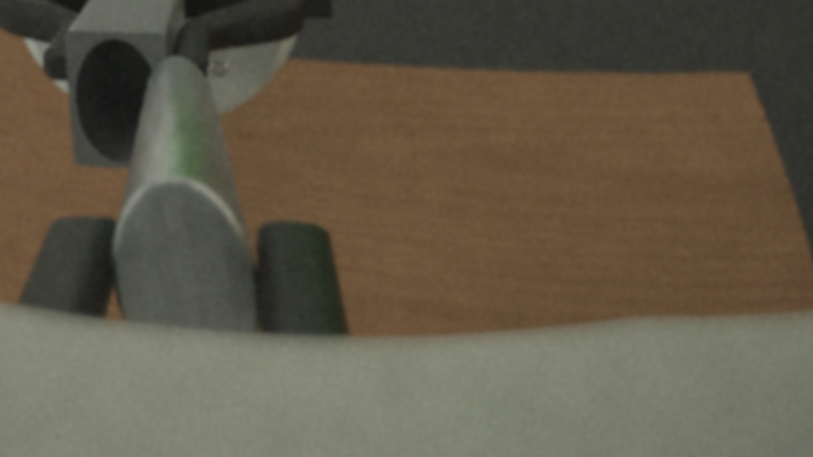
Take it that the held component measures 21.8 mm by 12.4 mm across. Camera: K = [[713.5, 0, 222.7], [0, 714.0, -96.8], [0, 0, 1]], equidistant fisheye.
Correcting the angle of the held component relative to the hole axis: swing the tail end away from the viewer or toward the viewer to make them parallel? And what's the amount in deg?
13° away

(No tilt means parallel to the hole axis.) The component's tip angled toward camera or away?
away

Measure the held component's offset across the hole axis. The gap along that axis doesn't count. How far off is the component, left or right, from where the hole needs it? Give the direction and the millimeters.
11.6 mm right

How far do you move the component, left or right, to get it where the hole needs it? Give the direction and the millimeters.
11.6 mm left

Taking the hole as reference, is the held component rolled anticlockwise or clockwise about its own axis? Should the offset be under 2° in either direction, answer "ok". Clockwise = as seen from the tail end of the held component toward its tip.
Anticlockwise

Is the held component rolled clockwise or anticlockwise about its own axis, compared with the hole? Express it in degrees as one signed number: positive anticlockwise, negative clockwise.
+8

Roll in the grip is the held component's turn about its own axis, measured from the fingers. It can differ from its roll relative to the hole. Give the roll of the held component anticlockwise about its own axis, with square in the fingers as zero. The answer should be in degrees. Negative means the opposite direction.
+9

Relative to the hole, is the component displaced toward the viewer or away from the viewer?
Toward the viewer

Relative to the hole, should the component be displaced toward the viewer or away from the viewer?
Away from the viewer

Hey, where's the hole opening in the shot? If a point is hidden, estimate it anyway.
(117, 103)

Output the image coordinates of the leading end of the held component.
(182, 116)

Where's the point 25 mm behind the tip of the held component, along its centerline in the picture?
(183, 159)

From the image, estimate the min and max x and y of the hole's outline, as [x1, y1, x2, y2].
[75, 39, 159, 161]

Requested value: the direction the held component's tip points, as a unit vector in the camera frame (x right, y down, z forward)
[-0.06, 0.06, 1.00]

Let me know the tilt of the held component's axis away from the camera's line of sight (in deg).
14

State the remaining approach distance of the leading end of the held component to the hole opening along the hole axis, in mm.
5.4 mm

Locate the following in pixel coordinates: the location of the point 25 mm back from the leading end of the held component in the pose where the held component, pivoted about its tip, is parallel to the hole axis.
(169, 191)

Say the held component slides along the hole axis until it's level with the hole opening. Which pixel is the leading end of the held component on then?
(184, 103)
